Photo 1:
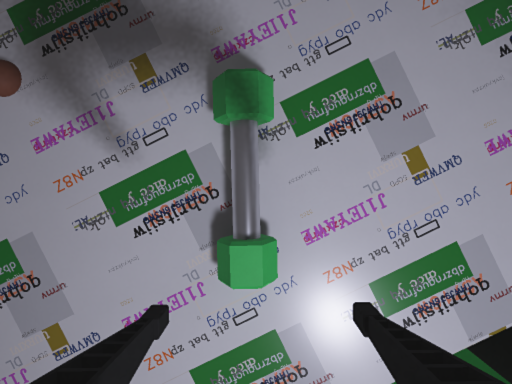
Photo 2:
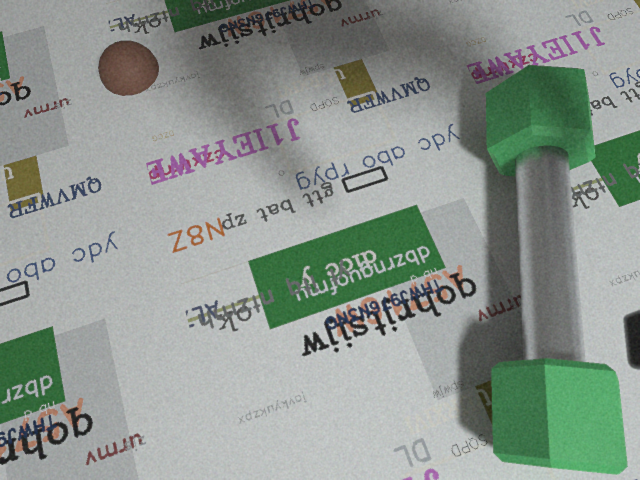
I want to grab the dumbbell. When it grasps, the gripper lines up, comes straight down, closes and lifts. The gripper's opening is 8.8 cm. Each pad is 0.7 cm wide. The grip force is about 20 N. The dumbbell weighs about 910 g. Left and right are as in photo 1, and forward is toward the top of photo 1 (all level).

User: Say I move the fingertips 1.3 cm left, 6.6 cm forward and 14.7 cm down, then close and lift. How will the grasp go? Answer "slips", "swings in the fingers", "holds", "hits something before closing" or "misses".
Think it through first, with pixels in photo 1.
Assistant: Open fingertips: [198, 179] and [294, 178]
Their height above the table: 0.6 cm
Way in: clear.
The fingers overlap it by 2.8 cm from their tips.
Width at the pads: 2.3 cm
Once gripped, the pads press on it about 5° from head-on.
Weight: about 910 g
Center of mass: [245, 180], 0.1 cm horizontally from the middle of where it's gripped
The pads can hold that.
Answer: holds

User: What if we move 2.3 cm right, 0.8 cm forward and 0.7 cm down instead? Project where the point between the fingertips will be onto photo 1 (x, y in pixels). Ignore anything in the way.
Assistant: [305, 292]

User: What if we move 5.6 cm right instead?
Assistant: [376, 313]
